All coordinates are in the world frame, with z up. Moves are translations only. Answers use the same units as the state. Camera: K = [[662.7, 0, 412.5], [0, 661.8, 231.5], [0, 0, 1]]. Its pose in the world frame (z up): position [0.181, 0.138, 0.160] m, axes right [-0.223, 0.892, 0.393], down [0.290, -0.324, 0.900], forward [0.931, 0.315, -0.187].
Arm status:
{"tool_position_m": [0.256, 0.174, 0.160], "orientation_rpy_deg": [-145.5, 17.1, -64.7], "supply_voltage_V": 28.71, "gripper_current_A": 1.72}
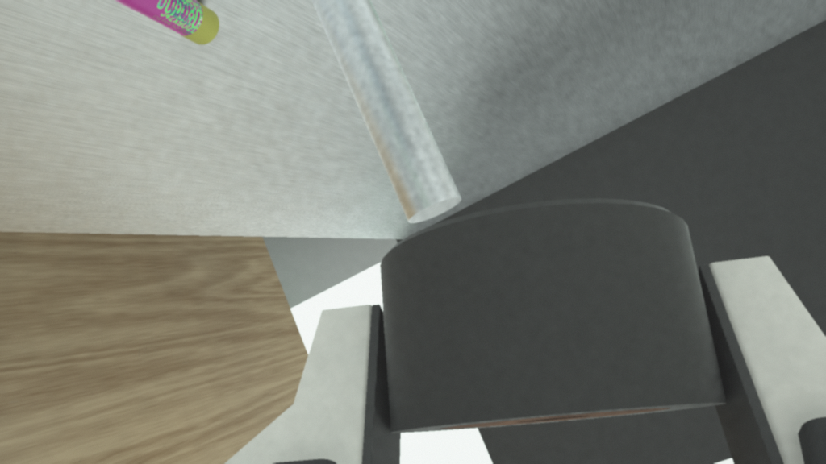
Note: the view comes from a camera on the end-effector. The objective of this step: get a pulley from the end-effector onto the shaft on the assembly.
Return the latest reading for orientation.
[-145.5, 17.1, -64.7]
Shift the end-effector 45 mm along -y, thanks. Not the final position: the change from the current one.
[0.000, -0.045, 0.000]
